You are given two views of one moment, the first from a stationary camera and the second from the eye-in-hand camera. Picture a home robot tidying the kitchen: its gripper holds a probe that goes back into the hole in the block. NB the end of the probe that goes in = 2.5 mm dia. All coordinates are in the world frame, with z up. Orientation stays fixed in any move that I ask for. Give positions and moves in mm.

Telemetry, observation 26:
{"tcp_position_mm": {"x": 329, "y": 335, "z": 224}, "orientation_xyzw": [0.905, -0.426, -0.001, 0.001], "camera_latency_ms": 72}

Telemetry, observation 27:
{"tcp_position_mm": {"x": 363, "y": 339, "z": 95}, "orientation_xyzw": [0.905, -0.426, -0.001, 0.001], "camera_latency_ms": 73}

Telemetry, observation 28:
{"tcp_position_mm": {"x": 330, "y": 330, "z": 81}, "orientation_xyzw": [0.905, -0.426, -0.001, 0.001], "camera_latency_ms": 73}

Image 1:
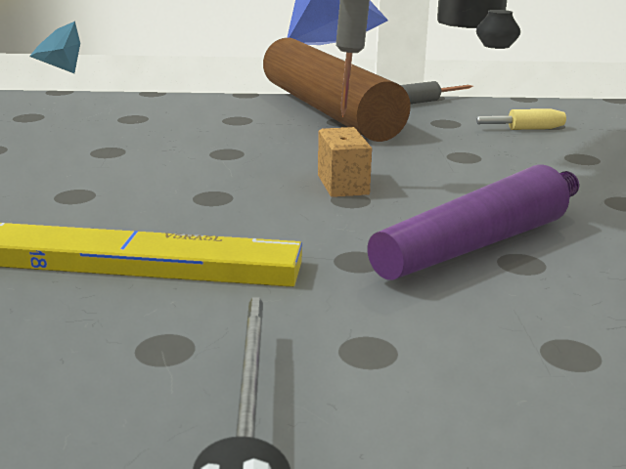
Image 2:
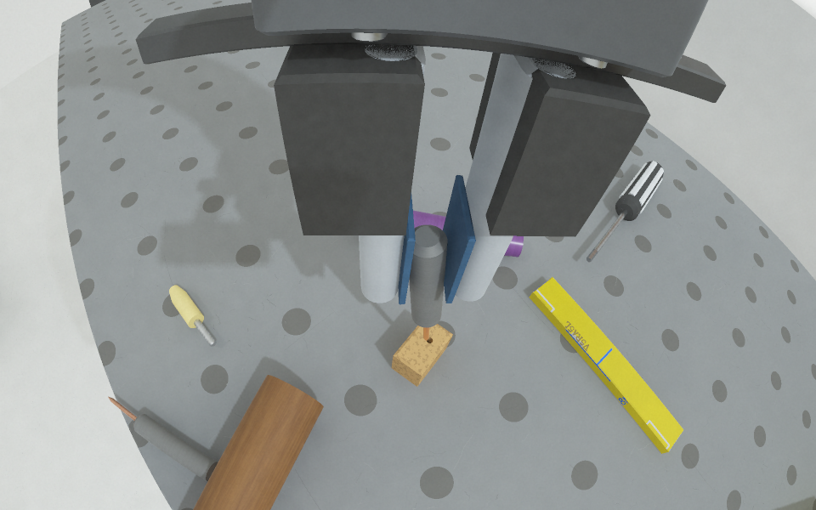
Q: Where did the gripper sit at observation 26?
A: {"x": 329, "y": 335, "z": 224}
